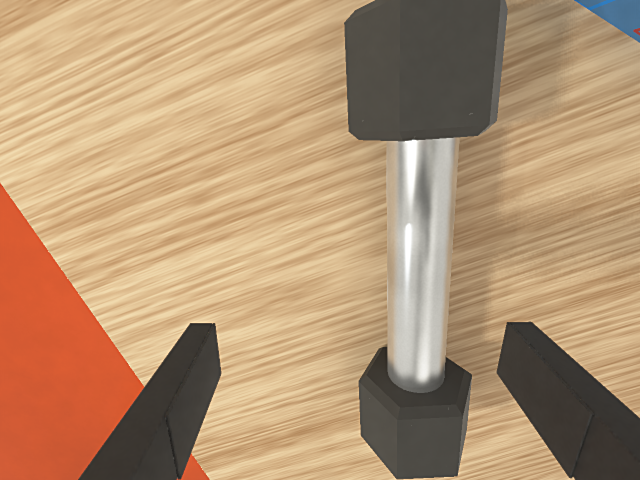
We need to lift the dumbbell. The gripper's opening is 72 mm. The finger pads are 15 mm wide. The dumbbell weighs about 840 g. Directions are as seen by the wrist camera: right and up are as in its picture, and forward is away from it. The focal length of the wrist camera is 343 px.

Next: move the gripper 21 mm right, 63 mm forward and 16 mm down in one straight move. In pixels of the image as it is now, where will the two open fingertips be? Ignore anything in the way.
[309, 339] and [473, 339]

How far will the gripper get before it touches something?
All the way

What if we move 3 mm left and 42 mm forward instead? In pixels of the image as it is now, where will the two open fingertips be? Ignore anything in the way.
[243, 313] and [434, 312]

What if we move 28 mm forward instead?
[243, 322] and [457, 321]

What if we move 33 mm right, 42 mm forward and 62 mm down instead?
[339, 477] and [530, 476]

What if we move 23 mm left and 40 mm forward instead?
[188, 314] and [381, 313]

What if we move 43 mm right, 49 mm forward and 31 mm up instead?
[363, 230] and [544, 230]

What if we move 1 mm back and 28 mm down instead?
[217, 462] and [503, 461]
